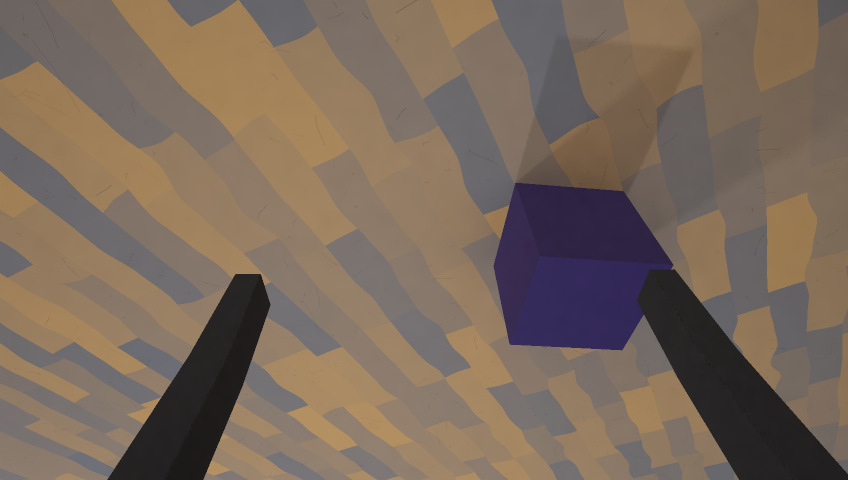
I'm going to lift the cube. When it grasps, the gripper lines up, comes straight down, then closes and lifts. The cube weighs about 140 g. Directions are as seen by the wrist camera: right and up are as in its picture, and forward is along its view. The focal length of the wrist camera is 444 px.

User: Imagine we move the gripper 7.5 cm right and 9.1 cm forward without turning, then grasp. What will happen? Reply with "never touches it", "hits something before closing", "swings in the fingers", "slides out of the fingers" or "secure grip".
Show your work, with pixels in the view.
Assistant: Open fingertips: [490, 267] and [705, 265]
Their height above the table: 2.7 cm
Way in: clear.
The fingers overlap it by 2.8 cm from their tips.
Width at the pads: 5.3 cm
Once gripped, the pads press on it head-on.
Weight: about 140 g
Center of mass: [568, 265], 0.2 cm horizontally from the middle of where it's gripped
The pads can hold that.
Answer: secure grip

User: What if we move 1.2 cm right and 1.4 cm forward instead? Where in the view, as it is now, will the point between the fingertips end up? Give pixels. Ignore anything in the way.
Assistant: [491, 283]

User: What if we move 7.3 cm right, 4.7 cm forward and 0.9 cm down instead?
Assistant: [638, 297]

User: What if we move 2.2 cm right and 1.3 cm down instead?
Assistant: [533, 334]

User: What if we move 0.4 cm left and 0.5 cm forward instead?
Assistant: [440, 286]
